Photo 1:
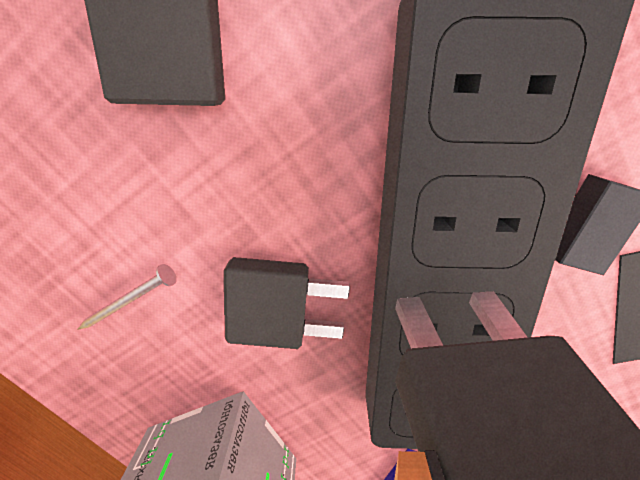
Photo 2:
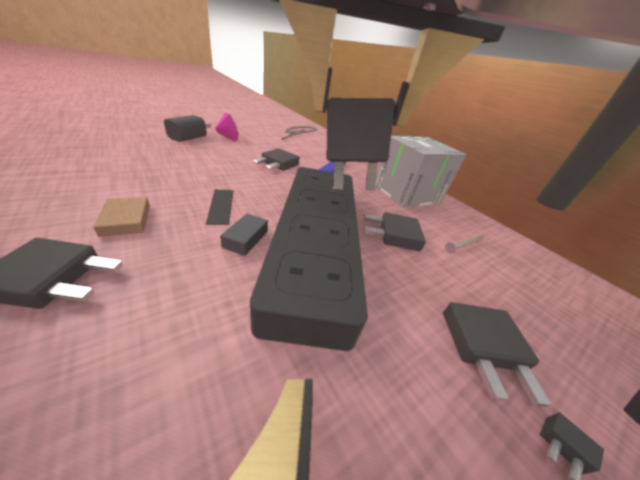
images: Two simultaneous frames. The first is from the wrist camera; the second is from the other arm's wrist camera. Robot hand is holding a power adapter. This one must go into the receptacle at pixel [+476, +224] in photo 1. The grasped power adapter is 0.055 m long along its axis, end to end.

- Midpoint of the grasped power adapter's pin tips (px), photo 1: [443, 298]
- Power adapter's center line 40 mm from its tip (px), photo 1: [527, 446]
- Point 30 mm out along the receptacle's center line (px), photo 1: [518, 263]
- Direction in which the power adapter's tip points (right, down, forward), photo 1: [-0.13, -0.59, 0.80]
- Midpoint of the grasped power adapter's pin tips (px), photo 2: [354, 189]
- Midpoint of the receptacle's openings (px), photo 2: [320, 229]
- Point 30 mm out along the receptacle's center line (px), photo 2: [327, 192]
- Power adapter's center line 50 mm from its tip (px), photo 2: [360, 107]
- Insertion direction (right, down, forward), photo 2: [-0.15, 0.78, 0.61]
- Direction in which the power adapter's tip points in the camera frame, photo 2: [-0.01, 0.91, 0.42]
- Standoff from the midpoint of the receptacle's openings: 30.3 mm
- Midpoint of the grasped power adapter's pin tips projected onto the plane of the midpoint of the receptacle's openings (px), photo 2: [344, 225]
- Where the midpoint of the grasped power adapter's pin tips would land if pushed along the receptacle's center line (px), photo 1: [418, 252]
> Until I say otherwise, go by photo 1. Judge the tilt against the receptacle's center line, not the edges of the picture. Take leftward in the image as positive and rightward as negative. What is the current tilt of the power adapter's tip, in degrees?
8°
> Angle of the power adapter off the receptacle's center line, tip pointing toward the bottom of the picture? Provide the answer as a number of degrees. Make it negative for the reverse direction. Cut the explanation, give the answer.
-13
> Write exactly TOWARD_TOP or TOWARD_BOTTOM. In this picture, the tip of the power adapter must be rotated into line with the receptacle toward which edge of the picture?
TOWARD_BOTTOM
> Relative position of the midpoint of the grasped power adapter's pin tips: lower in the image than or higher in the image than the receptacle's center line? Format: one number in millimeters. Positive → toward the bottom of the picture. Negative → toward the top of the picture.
11.1
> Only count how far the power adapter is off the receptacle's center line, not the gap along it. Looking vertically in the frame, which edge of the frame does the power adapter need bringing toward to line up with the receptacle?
The top edge
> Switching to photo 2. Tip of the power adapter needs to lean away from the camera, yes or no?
Yes
